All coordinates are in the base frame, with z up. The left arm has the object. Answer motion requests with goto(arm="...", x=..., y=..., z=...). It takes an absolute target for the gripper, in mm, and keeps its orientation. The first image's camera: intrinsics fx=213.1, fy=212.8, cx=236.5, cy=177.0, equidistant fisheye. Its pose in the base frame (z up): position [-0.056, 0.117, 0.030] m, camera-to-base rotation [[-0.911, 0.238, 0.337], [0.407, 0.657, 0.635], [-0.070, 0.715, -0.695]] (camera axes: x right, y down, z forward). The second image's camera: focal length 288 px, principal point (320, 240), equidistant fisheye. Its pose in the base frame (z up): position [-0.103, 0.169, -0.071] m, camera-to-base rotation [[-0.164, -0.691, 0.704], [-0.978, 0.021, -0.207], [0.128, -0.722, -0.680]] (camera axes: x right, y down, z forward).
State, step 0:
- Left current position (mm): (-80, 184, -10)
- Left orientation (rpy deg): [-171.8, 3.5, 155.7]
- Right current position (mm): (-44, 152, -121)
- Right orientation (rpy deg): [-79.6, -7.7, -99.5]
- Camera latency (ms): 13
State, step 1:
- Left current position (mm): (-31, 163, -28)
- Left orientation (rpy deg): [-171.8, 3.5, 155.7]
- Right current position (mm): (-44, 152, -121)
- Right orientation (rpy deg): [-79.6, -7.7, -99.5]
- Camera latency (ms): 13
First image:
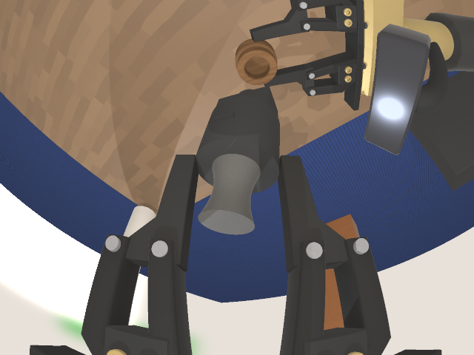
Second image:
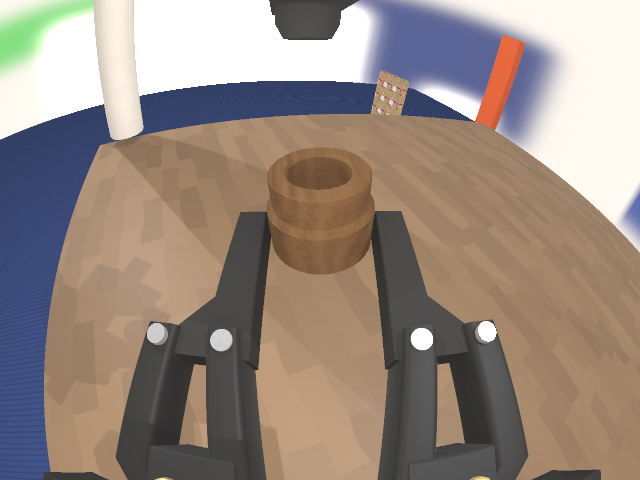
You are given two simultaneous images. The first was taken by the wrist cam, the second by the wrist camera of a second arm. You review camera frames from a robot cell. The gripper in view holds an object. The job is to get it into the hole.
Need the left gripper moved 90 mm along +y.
goto(arm="left", x=-31, y=253, z=-28)
